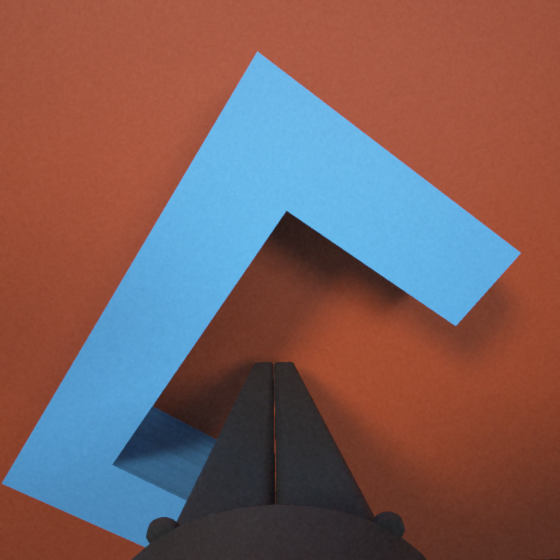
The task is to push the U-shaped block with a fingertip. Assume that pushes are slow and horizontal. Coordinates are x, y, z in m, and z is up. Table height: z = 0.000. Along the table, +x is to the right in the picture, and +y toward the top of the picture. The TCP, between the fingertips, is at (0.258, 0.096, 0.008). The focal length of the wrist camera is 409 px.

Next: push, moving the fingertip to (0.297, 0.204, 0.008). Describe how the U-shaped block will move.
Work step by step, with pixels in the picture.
The push goes from (273, 371) to (415, 23).
In the picture, it goes mostly up.
The center of mass is at (214, 334). Projected to the push's height, it's at (217, 324).
The push's line passes right of the center of mass.
Pushing up, right of the center of mass, turns it counterclockwise.
Answer: It slides, and turns counterclockwise by about 20° (seen from above).

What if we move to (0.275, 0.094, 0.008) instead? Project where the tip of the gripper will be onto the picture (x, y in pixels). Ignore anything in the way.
(320, 376)
